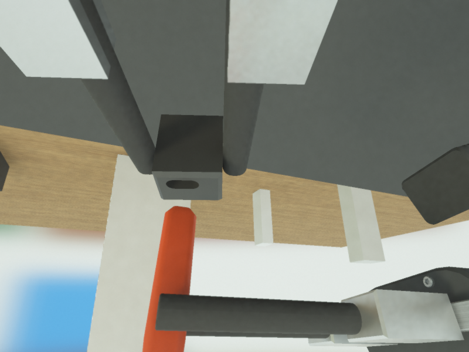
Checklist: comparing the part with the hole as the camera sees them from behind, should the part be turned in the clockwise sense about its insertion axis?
No
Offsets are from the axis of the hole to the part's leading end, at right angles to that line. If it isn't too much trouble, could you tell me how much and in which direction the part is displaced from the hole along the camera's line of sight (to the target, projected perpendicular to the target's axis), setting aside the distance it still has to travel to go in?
6 mm away from the camera
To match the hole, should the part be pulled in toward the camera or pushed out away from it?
Pulled in
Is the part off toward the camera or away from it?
away
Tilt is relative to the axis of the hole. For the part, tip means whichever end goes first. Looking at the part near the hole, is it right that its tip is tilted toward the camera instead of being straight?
No
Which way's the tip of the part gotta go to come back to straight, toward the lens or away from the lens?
Toward
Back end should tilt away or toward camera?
away
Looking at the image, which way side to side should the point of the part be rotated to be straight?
Left
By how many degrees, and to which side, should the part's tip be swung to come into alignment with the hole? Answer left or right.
2 degrees, left
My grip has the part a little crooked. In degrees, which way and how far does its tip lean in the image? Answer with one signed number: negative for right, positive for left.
-2°
